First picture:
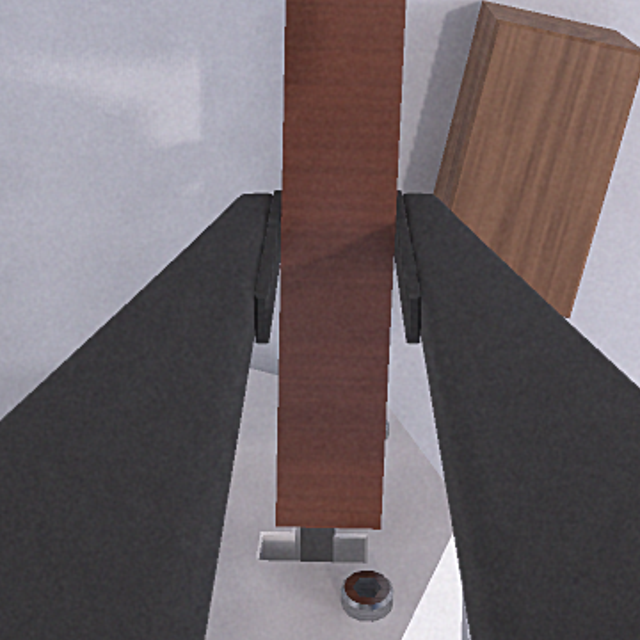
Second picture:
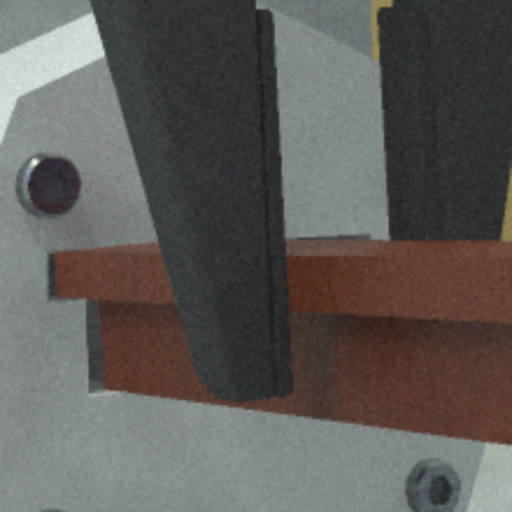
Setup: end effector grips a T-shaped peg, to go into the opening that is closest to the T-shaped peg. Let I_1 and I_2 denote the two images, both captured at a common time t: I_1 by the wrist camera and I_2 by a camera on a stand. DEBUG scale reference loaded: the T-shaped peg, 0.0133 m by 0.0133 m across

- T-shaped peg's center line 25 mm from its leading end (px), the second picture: [255, 325]
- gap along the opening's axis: 5 mm
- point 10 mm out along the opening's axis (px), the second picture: [163, 327]

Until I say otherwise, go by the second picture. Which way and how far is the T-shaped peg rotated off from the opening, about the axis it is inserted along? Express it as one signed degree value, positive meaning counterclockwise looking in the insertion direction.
+2°

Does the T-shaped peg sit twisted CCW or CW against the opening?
It sits twisted 2° CCW.

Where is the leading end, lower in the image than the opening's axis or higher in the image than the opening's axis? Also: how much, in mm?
1 mm higher
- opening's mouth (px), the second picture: [112, 320]
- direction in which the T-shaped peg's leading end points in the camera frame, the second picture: [-0.52, 0.09, 0.85]
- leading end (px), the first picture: [328, 491]
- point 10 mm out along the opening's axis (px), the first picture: [314, 456]

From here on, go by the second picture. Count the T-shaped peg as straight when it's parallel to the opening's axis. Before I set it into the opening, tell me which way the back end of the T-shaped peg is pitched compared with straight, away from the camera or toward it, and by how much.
Toward the camera by 2°
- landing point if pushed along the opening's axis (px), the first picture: [328, 528]
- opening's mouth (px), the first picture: [315, 522]

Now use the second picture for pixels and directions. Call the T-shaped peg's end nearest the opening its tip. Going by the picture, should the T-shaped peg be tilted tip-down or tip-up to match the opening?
tip-up

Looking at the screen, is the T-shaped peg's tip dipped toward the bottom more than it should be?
Yes
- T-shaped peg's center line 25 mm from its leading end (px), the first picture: [334, 321]
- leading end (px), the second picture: [122, 316]
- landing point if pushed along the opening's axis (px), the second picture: [95, 312]

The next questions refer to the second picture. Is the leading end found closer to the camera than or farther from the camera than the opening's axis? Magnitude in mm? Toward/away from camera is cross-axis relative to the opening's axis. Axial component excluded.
2 mm closer

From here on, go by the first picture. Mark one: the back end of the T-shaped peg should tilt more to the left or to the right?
left
